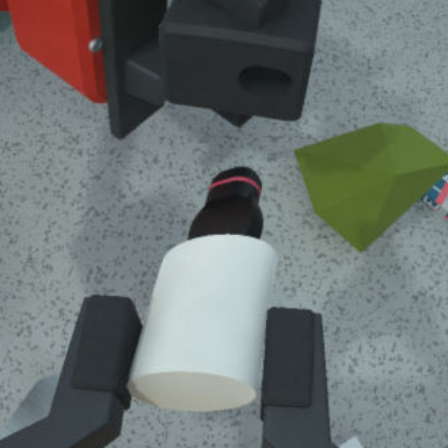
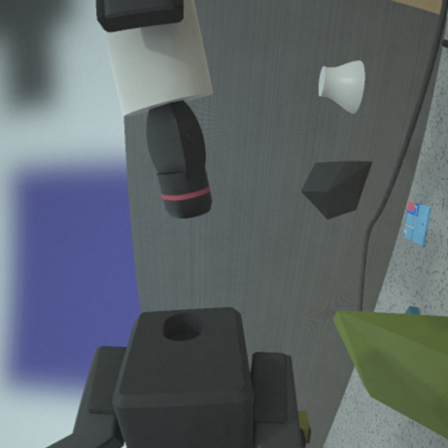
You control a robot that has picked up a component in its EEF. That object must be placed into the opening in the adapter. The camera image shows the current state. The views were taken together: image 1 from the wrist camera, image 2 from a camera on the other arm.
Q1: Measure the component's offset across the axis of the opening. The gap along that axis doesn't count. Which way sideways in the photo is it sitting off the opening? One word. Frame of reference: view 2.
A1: right
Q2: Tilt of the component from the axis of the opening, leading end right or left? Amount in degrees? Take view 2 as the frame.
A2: right, 9 degrees
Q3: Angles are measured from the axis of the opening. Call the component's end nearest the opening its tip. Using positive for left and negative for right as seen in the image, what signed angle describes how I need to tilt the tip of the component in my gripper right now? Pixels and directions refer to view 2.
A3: 9°
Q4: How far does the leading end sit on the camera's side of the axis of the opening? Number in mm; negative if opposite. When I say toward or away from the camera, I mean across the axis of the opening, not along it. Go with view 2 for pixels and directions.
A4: 1.9
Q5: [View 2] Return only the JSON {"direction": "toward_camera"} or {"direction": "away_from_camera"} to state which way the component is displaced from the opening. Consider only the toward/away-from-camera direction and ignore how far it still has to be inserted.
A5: {"direction": "toward_camera"}
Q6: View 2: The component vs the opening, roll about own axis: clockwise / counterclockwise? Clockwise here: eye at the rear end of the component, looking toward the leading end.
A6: counterclockwise
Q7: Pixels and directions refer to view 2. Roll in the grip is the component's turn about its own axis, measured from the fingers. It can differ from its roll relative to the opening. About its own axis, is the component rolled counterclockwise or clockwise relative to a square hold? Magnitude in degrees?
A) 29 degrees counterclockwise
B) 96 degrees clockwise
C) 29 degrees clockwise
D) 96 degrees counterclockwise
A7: A
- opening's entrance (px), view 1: [265, 81]
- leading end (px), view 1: [237, 179]
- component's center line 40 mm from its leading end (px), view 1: [199, 342]
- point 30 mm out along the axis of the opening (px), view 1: [243, 179]
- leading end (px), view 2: [190, 212]
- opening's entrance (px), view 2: [183, 326]
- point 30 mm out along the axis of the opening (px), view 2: [171, 200]
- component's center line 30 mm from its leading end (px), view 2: [157, 69]
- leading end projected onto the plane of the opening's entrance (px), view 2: [198, 328]
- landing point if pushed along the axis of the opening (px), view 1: [257, 91]
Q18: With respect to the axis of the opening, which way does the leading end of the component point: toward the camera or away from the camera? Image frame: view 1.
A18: away
